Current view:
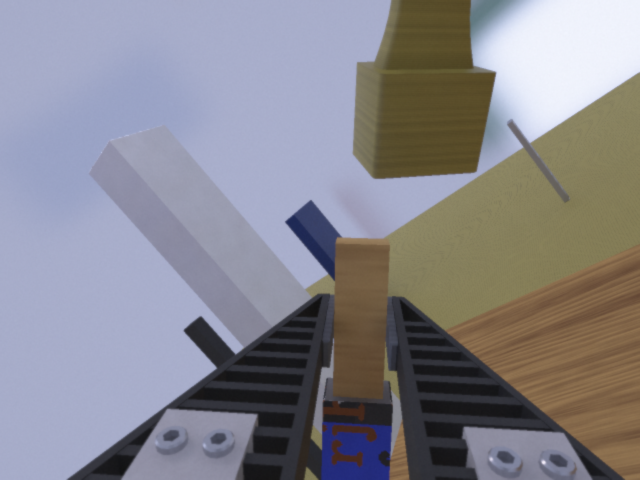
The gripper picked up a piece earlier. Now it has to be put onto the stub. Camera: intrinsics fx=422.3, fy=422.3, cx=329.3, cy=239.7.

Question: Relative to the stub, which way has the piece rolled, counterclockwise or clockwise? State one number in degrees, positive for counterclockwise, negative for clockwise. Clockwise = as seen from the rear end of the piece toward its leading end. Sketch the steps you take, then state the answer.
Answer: Across its leading end, its midline runs from (361, 165) to (459, 160)
Matched to the stub, that would run from (359, 160) to (465, 165)
So it's rolled about 17° counterclockwise
Answer: 17
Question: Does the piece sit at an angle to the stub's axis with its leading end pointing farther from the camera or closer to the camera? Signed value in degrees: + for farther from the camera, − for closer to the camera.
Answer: 17
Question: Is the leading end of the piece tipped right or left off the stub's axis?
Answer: Left
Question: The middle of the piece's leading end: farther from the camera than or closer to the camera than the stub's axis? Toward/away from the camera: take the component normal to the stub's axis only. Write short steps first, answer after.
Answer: Leading end at (411, 162), stub at (362, 241)
Gap along the axis ≈ 22.6 mm
Pushed straight on, it lands at (406, 253)
Its miss has a component of 10.2 px closer to the camera
Scale that way ≈ 0.85 px/mm
Offset = 10.2 / 0.85 = 12.0 mm
Answer: Closer
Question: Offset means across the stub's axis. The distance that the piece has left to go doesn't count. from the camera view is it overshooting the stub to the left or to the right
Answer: to the right
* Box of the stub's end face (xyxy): [335, 237, 390, 245]
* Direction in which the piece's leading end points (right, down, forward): [-0.02, 0.87, 0.49]
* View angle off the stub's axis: 77°
